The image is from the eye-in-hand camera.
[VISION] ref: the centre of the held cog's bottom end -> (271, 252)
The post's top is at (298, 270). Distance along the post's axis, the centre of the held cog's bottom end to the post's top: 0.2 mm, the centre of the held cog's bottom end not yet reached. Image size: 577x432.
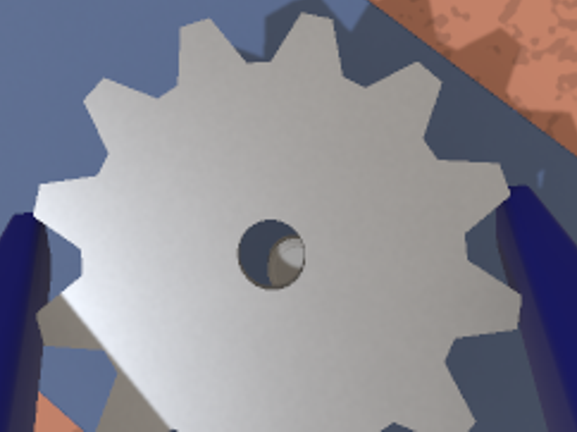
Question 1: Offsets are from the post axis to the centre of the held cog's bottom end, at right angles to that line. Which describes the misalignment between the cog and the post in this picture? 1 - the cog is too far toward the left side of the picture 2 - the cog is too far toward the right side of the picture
1

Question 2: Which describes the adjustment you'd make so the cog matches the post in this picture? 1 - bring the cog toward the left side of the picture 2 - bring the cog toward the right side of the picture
2

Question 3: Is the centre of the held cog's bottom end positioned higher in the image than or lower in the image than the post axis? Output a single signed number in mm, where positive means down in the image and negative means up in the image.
-1.8

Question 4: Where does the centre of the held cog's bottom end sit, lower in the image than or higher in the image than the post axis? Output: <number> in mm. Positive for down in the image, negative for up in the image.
-1.8
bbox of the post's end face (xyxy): [276, 247, 320, 293]
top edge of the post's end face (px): (298, 247)
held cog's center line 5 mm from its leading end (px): (271, 253)
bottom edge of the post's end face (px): (299, 293)
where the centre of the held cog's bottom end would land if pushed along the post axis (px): (271, 252)
